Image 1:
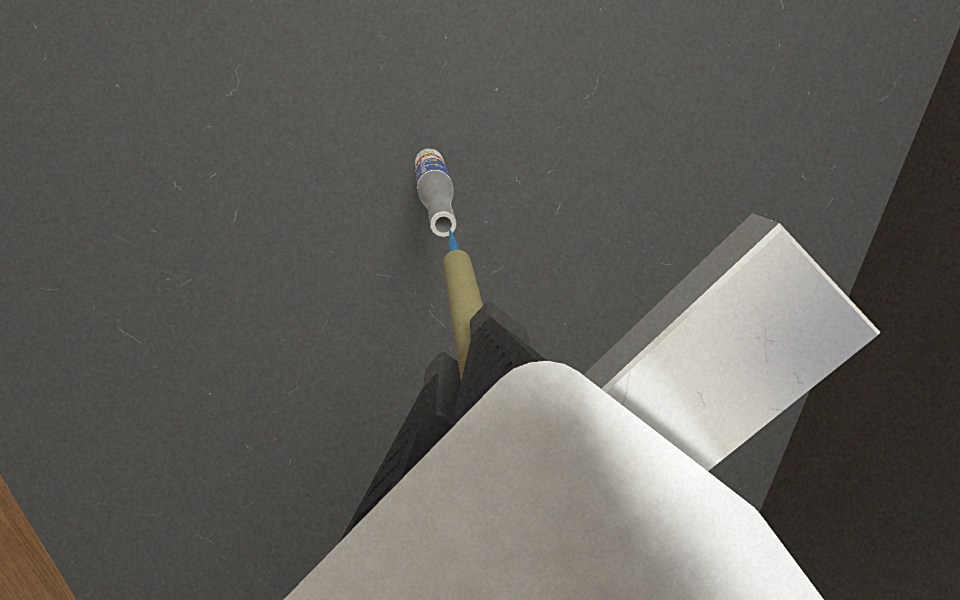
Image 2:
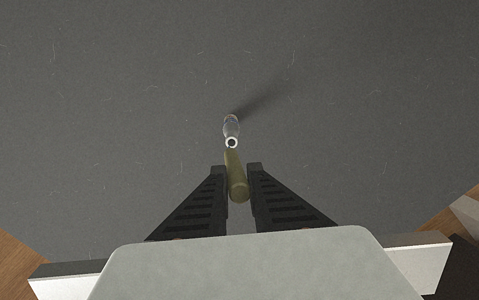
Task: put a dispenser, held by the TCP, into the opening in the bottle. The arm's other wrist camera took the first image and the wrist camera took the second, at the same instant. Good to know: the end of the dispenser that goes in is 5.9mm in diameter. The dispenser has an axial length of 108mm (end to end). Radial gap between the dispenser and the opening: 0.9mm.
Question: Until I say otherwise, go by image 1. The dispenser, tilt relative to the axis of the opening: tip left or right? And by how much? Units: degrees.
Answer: 1° right
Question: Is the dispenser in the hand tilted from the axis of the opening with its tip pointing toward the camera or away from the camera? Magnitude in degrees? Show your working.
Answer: Tip at (450, 231)
50 mm back along its center line: (462, 288)
If it were straight, that would be at (462, 279)
The difference has a component of 9.5 px away from the camera
At about 2.69 px/mm, that's 9.5 / 2.69 = 3.5 mm
Its tail end leans asin(3.5 / 50) = 4° that way, so its tip points toward the camera
Answer: 4° toward
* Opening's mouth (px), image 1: (443, 224)
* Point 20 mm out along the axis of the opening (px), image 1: (446, 239)
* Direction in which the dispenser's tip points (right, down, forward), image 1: [-0.14, -0.51, 0.85]
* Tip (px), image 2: (228, 146)
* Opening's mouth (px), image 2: (231, 142)
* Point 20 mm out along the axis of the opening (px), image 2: (231, 148)
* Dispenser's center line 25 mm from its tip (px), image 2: (230, 152)
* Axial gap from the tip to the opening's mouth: 14.5 mm
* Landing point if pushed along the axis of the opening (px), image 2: (228, 142)
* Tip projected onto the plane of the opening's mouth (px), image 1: (447, 220)
